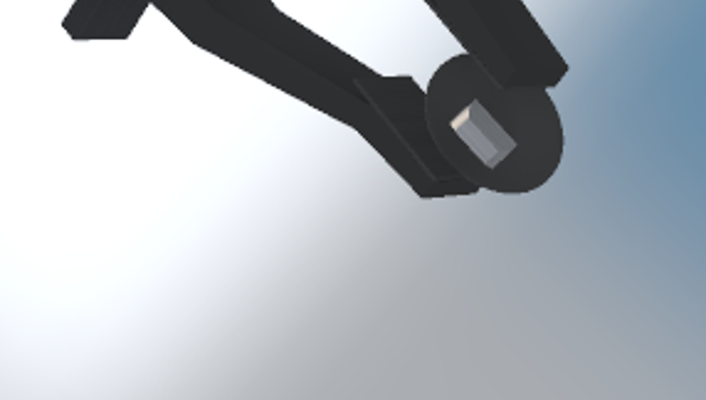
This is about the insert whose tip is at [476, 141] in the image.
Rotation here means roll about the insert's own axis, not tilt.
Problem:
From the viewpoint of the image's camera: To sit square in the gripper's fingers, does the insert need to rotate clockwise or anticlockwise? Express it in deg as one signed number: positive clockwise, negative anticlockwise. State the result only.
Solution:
-11

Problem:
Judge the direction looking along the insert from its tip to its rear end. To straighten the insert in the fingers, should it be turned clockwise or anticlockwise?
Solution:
anticlockwise

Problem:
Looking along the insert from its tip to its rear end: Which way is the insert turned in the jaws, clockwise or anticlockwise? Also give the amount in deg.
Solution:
clockwise, 11°
